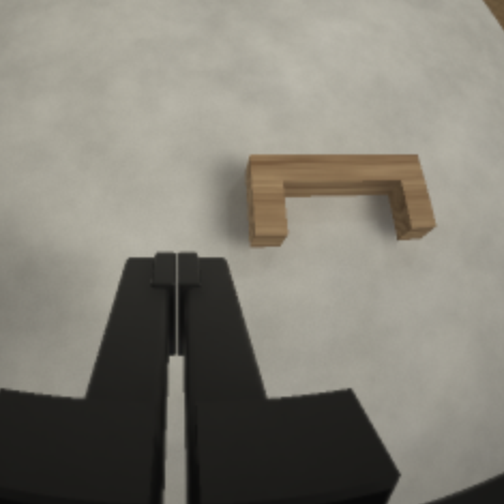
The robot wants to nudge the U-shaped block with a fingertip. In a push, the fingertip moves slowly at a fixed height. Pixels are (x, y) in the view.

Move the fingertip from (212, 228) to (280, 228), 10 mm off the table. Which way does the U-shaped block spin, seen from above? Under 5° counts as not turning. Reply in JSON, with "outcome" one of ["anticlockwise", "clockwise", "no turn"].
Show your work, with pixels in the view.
In the view, it goes mostly right.
The center of mass is at (339, 188).
The push's line passes below the center of mass.
Pushing right, below the center of mass, turns it counterclockwise.
Answer: {"outcome": "anticlockwise"}
